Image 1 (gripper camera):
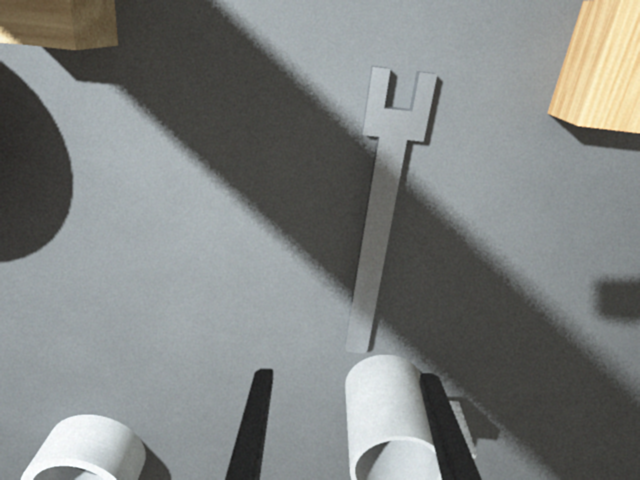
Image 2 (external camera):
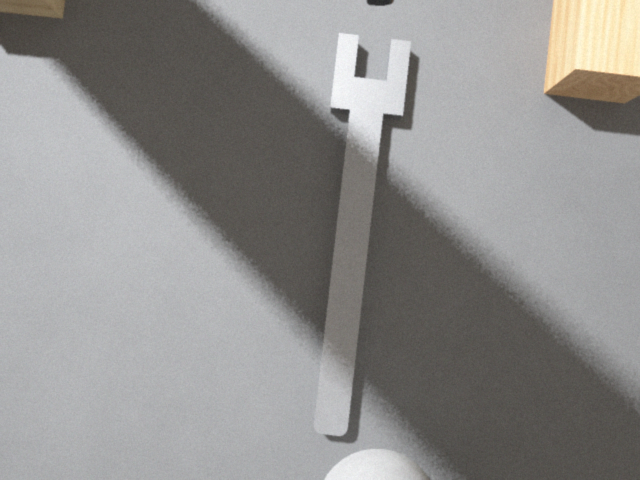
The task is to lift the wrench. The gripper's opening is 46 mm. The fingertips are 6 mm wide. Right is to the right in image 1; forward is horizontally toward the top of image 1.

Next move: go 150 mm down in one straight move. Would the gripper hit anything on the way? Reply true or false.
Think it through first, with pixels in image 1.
Path of the gripper's tip: (346, 376) to (336, 205)
Height above the table: 208 mm to 58 mm
Nothing is in the way.
Answer: false
